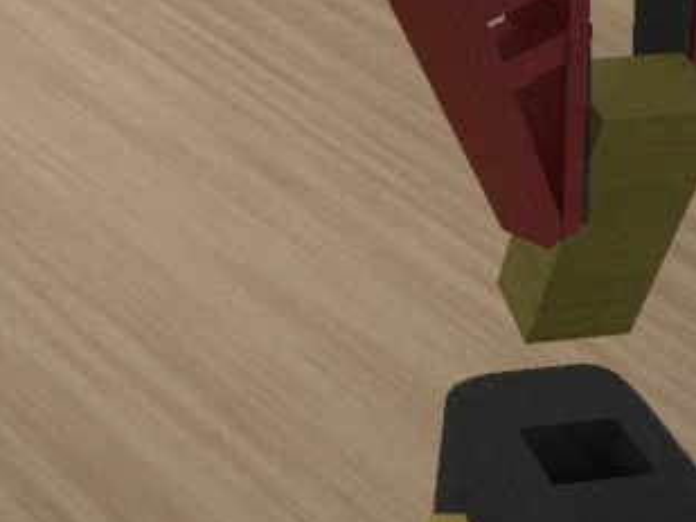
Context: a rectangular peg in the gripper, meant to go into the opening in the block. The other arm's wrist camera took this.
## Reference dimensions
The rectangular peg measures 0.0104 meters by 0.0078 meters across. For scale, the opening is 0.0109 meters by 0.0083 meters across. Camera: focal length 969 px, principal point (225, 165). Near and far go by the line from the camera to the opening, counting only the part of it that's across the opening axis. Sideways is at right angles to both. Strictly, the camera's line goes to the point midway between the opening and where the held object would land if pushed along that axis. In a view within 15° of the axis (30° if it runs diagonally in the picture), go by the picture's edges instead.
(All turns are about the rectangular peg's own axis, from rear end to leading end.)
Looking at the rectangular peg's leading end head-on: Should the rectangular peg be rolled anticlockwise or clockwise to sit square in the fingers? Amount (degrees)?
30 deg clockwise
